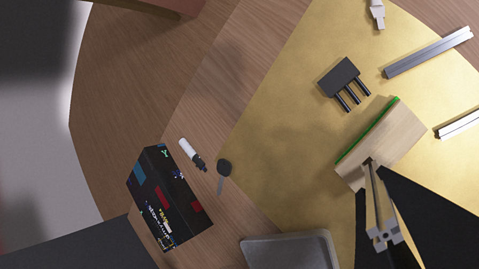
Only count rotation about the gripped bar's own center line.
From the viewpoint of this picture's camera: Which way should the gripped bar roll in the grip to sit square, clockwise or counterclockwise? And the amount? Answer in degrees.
19° counterclockwise
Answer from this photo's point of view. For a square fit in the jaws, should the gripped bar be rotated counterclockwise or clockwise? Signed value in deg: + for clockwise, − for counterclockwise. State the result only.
-19
